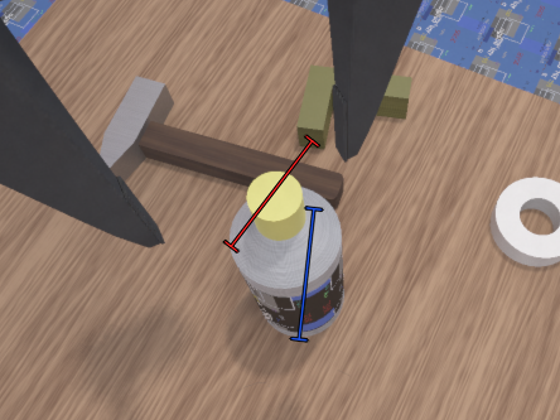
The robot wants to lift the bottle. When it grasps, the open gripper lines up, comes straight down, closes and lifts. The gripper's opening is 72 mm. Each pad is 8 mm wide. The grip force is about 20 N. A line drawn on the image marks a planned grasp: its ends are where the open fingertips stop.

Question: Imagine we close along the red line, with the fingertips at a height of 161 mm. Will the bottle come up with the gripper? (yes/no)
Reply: yes
